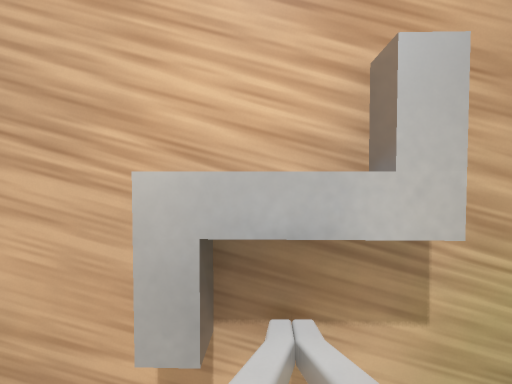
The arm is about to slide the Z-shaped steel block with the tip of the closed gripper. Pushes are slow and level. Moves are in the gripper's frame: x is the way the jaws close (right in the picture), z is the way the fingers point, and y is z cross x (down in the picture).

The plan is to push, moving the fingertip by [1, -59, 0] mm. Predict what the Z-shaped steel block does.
It slides along with almost no turn.

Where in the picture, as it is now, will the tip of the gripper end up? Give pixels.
[292, 193]

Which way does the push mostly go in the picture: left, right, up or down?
up

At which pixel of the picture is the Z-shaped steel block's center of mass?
[292, 202]

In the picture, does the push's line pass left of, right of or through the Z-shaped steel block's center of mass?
Through it
